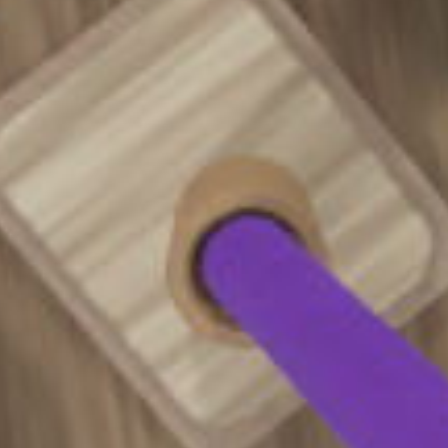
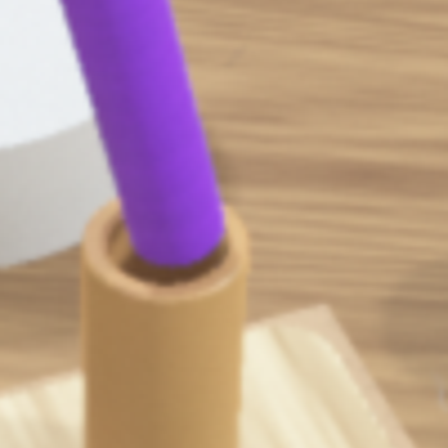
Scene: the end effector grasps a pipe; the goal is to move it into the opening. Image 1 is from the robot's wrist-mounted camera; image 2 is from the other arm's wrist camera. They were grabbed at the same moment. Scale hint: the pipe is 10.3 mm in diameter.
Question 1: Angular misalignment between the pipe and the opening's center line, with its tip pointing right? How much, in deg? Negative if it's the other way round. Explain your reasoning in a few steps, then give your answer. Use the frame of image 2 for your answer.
Tip at [176, 225]
30 mm back along its center line: [127, 49]
If it were straight, that would be at [182, 5]
The difference has a component of 53.7 px left
At about 10.06 px/mm, that's 53.7 / 10.06 = 5.3 mm
Its back end leans asin(5.3 / 30) = 10° that way, so its tip points right
=> +10
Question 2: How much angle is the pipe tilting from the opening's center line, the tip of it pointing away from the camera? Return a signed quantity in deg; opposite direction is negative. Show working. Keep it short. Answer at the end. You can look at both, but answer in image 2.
Tip at [176, 225]
30 mm back along its center line: [127, 49]
If it were straight, that would be at [182, 5]
The difference has a component of 37.2 px towards the camera
At about 6.35 px/mm, that's 37.2 / 6.35 = 5.9 mm
Its back end leans asin(5.9 / 30) = 11° that way, so its tip points away from the camera
=> +11
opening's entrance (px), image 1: [248, 269]
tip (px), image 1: [248, 262]
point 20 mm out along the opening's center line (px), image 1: [251, 299]
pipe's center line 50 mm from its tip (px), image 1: [392, 408]
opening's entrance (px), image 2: [165, 240]
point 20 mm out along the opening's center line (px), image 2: [168, 98]
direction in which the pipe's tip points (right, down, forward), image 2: [0.19, 0.57, 0.80]
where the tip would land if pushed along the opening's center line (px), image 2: [176, 242]
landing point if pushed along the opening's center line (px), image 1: [248, 258]
